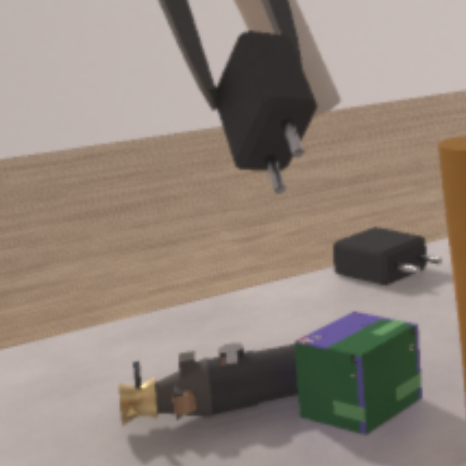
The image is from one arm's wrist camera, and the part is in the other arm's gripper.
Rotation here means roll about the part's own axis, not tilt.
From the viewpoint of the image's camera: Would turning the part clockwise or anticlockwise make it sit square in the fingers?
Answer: anticlockwise
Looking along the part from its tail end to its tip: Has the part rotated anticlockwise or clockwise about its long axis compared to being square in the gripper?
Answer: anticlockwise
